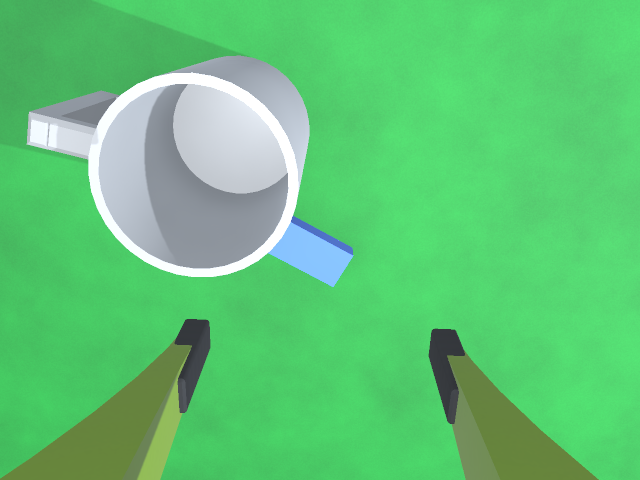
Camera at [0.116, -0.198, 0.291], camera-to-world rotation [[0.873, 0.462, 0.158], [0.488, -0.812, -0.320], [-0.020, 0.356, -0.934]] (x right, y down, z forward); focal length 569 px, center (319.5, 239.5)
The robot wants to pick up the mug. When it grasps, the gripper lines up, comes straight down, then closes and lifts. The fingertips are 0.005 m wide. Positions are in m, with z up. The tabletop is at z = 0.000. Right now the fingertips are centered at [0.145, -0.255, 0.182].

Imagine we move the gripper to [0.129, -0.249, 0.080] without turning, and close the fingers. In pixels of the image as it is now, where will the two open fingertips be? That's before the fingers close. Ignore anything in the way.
[232, 164] and [359, 169]

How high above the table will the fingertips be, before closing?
0.080 m

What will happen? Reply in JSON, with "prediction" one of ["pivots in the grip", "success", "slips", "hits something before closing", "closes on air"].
{"prediction": "success"}

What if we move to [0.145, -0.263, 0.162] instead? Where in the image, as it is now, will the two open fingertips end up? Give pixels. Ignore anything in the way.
[214, 314] and [401, 322]

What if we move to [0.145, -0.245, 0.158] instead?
[247, 253] and [437, 260]

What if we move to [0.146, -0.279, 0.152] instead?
[198, 344] and [368, 351]
